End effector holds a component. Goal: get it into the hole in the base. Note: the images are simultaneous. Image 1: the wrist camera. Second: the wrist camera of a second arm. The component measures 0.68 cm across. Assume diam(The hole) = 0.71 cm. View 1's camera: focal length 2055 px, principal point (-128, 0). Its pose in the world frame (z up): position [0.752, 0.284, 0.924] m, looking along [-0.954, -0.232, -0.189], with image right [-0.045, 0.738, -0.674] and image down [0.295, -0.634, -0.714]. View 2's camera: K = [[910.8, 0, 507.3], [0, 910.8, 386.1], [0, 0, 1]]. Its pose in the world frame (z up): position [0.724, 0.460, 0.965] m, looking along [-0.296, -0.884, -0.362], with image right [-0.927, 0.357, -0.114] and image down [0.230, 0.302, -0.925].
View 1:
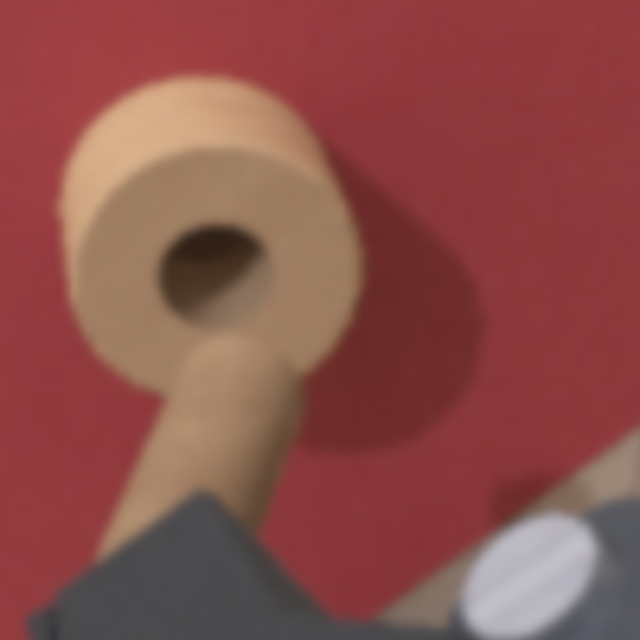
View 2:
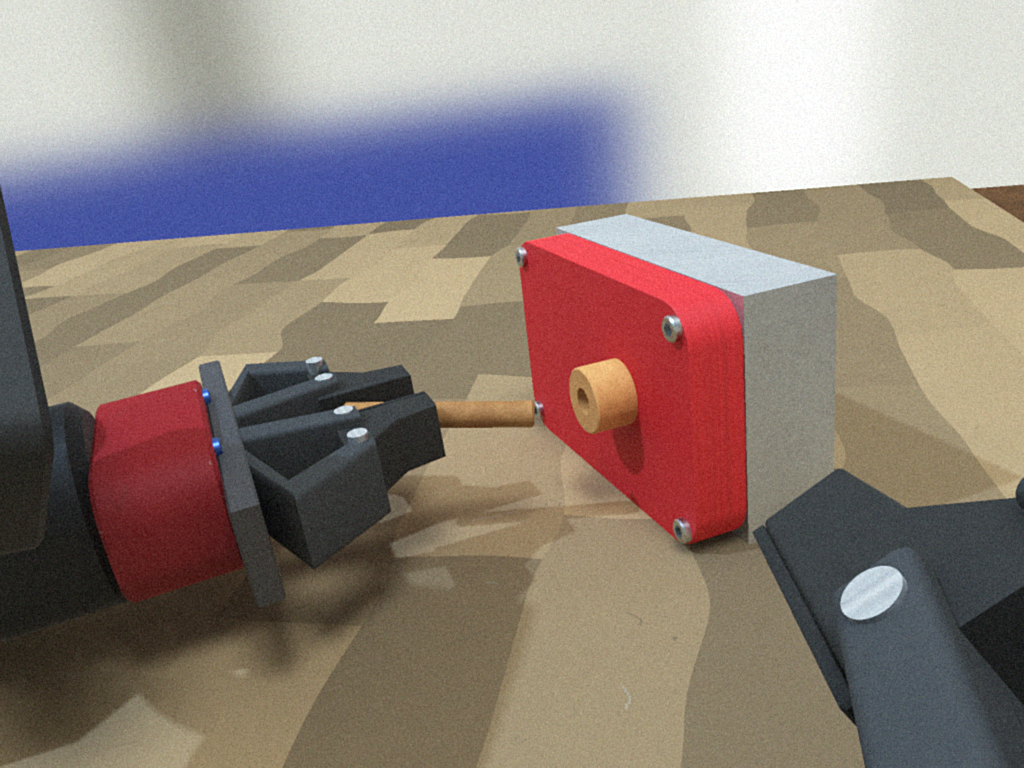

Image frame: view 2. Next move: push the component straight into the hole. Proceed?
No. Tilt the component's tail end 14 degrees toward the bottom of the picture and 19 degrees nearer to the camera, pivoting on its tip. Then guide it straight in.
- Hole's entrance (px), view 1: (215, 276)
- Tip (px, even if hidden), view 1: (245, 382)
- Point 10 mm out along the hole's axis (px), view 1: (236, 352)
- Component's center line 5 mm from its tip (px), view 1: (222, 440)
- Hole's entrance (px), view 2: (583, 401)
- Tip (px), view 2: (534, 413)
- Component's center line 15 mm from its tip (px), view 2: (475, 414)
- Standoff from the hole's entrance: 13.7 mm
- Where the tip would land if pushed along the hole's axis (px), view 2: (583, 401)
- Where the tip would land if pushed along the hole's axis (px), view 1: (216, 275)

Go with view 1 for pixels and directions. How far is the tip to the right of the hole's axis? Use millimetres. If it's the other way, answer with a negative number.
0.1

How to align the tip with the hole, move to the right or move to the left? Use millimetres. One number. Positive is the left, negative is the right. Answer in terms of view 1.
0.1

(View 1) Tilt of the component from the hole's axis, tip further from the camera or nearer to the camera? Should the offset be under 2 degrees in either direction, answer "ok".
Nearer
